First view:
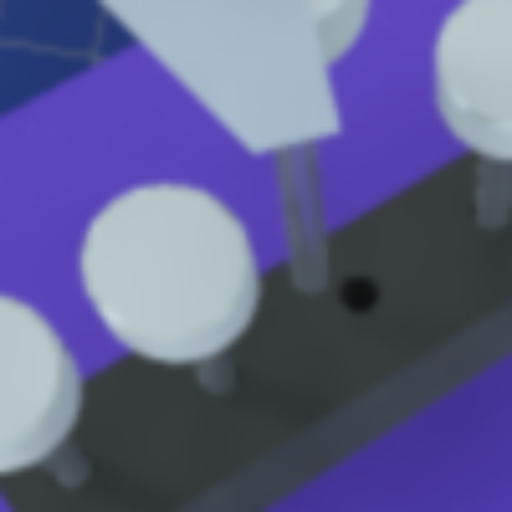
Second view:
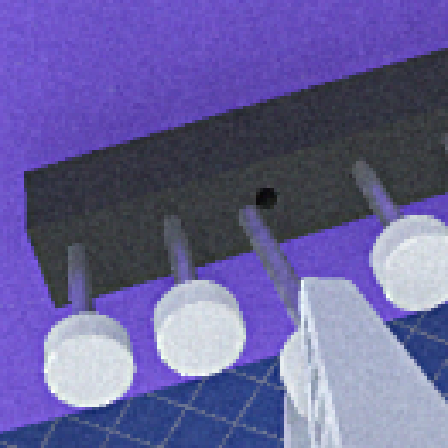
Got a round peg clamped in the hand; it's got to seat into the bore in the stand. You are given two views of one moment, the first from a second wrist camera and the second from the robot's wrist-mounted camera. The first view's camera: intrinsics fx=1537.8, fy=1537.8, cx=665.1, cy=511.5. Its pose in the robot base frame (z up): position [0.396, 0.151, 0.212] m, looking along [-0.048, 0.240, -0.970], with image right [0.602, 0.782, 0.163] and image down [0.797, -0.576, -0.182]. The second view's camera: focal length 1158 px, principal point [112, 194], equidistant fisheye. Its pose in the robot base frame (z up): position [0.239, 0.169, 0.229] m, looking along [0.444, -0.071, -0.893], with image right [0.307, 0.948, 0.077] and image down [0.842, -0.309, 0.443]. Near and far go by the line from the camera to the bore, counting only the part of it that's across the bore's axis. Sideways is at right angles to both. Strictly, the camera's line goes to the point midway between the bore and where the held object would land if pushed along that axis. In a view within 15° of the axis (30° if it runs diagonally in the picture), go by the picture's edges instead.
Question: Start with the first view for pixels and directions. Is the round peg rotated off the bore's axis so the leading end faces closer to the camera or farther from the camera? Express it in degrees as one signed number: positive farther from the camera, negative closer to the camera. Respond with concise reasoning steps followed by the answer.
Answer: If it were straight, the round peg would be seen about 19° from end-on
It's seen about 24° from end-on
Its tail end leans 24 - 19 = 5° farther from the camera, so its leading end points closer to the camera
=> -5
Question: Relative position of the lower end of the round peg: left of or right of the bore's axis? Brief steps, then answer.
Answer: Leading end at [310, 277], bore at [359, 292]
Gap along the axis ≈ 8.0 mm
Pushed straight in, it lands at [315, 299]
Its miss has a component of 44.7 px left
Scale that way ≈ 8.77 px/mm
Offset = 44.7 / 8.77 = 5.1 mm
=> left
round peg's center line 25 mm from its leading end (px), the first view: [296, 168]
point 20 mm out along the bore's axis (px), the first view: [353, 231]
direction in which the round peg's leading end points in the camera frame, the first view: [-0.16, 0.27, 0.95]
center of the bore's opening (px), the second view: [267, 198]
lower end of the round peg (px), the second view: [248, 215]
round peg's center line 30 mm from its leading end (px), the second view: [289, 287]
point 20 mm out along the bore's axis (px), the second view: [289, 249]
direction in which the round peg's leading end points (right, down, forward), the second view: [-0.11, -0.36, 0.92]
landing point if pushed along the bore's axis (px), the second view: [241, 196]
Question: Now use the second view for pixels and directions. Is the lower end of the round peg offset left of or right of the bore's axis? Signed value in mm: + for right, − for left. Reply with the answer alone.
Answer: -4.4
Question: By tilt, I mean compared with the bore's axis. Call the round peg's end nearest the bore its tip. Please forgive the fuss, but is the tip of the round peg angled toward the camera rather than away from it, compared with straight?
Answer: No
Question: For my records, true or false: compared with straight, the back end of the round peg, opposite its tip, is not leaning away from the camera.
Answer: True
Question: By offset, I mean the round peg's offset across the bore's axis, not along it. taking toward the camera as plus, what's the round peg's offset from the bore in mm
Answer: +2.6 mm
